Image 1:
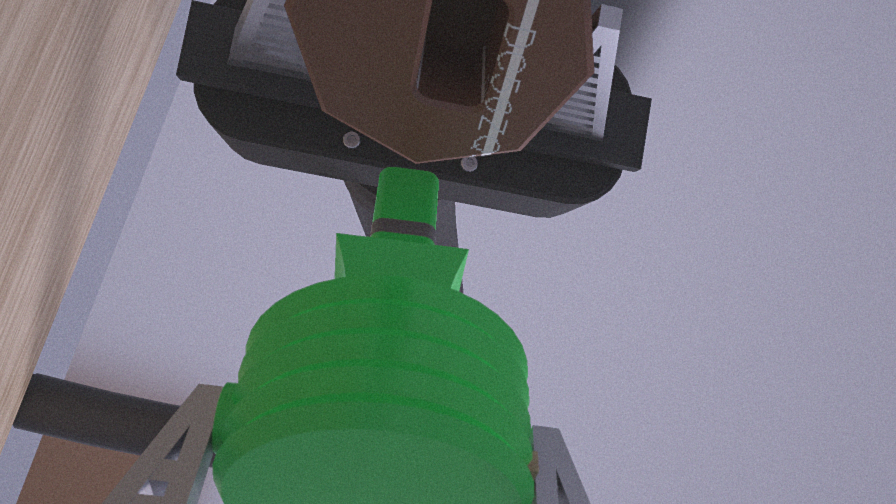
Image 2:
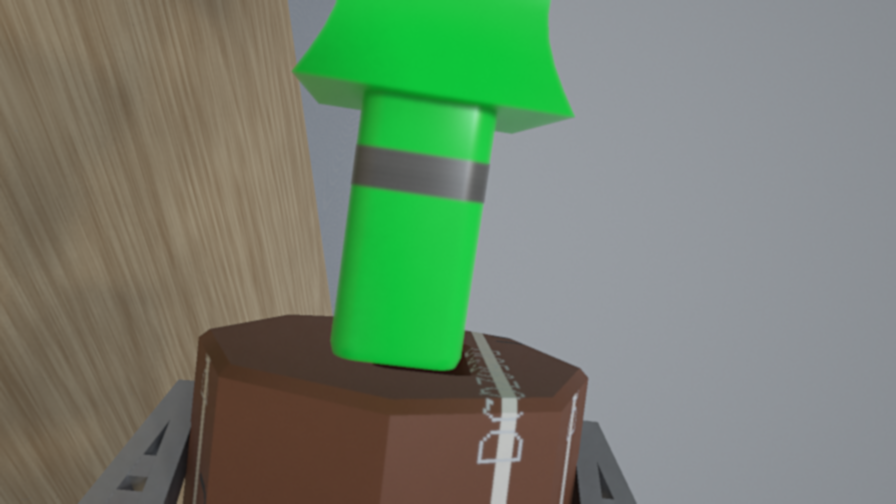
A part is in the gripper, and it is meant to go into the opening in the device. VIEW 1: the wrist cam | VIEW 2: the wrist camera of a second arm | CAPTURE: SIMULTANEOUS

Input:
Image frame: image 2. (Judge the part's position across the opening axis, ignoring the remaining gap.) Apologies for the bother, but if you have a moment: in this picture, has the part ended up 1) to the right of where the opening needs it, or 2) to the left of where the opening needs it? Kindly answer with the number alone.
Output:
2
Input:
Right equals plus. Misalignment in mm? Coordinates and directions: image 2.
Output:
-3.7 mm
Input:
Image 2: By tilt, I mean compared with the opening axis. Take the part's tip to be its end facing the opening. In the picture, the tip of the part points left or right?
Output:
left
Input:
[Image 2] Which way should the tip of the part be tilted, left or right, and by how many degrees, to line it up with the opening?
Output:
Right, 2 degrees
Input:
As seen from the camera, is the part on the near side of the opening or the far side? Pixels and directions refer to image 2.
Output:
near
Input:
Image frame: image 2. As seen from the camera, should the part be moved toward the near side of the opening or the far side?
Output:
far
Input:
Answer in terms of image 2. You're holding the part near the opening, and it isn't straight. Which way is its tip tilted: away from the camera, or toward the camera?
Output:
away
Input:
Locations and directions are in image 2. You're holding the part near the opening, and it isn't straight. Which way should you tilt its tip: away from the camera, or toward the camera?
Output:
toward
